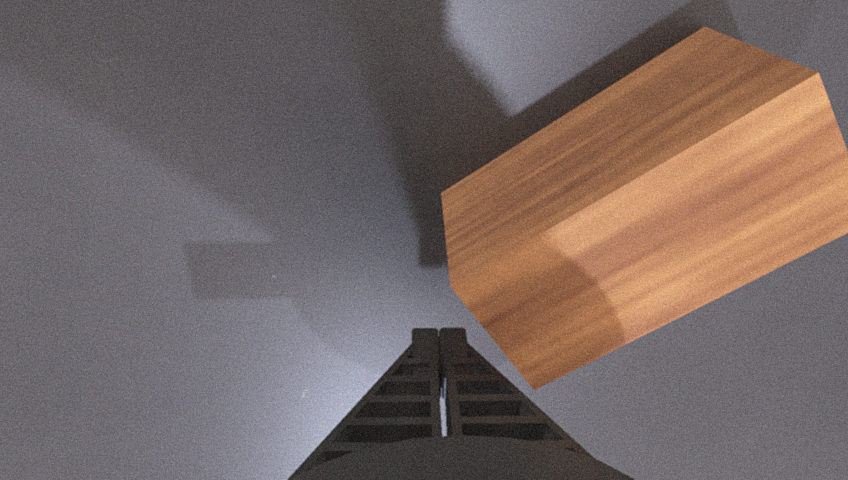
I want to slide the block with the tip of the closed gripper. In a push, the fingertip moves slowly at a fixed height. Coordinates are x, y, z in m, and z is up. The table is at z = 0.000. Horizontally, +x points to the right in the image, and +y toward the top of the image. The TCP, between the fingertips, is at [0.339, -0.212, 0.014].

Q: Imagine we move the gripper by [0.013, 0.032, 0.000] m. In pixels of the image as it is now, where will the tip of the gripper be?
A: [496, 231]

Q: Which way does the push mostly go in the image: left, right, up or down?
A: up

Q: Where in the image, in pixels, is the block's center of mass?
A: [621, 204]

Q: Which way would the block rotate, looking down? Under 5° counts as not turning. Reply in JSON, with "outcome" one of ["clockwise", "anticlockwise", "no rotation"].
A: {"outcome": "clockwise"}
